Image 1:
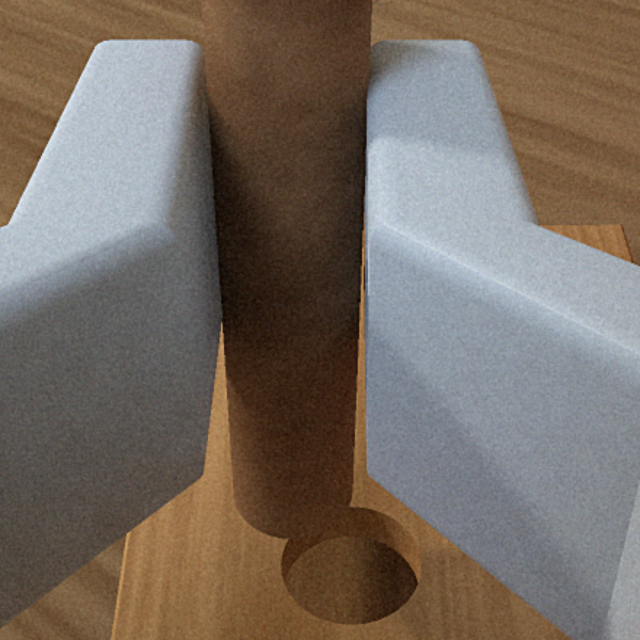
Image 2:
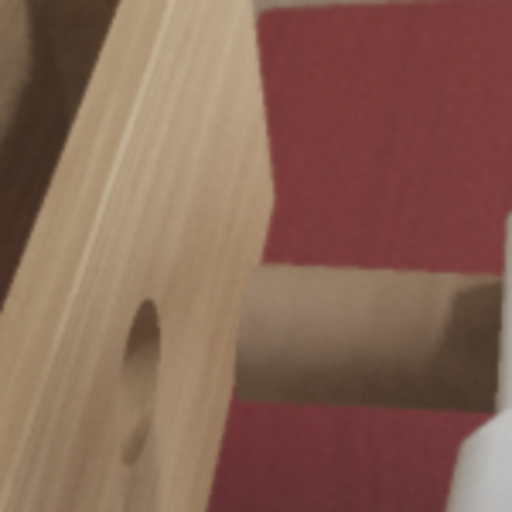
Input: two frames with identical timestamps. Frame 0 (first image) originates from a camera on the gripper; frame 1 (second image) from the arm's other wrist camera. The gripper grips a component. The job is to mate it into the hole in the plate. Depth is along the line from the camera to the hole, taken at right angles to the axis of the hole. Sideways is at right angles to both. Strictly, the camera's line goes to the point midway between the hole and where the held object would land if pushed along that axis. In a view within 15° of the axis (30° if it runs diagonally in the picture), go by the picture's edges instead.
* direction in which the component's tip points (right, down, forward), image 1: [-0.02, 0.75, 0.67]
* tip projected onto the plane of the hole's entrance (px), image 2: (135, 329)
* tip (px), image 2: (249, 331)
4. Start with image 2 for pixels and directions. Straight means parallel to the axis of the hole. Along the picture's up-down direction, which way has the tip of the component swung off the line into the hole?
Upward
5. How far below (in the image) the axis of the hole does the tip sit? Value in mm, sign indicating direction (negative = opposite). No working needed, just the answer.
-4.1
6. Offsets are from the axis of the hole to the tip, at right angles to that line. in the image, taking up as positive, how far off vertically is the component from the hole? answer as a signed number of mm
+4.1 mm
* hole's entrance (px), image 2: (139, 381)
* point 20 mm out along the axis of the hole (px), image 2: (370, 385)
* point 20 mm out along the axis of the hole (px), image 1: (351, 423)
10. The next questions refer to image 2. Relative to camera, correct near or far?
Far
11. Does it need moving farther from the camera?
Yes.
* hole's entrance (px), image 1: (351, 563)
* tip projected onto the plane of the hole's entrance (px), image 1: (296, 553)
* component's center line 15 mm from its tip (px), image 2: (424, 340)
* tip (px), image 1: (293, 489)
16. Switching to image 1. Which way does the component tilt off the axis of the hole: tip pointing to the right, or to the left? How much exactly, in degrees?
left, 1°
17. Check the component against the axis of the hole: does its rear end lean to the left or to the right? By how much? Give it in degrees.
right, 1°
